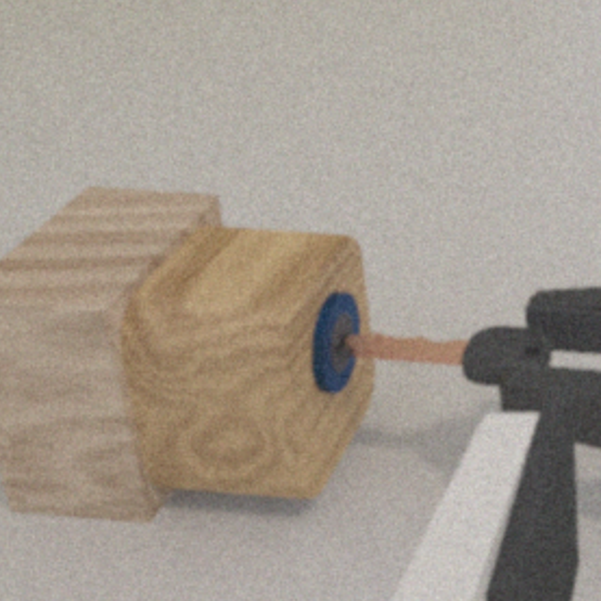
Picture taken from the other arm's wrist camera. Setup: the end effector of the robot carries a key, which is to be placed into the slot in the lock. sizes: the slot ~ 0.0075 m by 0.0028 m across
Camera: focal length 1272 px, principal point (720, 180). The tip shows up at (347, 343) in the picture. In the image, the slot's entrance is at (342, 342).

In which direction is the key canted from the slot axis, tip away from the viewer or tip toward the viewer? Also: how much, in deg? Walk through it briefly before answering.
If it were straight, the key would be seen about 70° from end-on
It's seen about 70° from end-on
Its rear end leans 70 - 70 = 0°
Answer: 0 degrees

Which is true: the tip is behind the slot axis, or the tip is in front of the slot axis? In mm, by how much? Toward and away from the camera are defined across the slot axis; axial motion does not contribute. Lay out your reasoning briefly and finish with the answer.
Tip at (347, 343), slot at (342, 342)
Gap along the axis ≈ 0.2 mm
Pushed straight in, it lands at (346, 343)
Its miss has a component of 4.1 px away from the viewer
Scale that way ≈ 1.63 px/mm
Offset = 4.1 / 1.63 = 2.5 mm
Answer: behind, 2.5 mm

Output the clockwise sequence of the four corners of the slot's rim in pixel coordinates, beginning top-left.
(347, 327), (349, 338), (336, 357), (335, 346)

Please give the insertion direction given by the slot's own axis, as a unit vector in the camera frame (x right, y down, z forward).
[-1.00, -0.06, 0.07]

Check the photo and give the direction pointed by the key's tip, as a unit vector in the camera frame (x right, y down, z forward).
[-0.99, -0.07, 0.08]

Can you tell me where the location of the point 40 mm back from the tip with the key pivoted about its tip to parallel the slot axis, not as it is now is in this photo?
(527, 356)

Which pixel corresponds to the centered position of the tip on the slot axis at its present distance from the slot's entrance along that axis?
(342, 342)
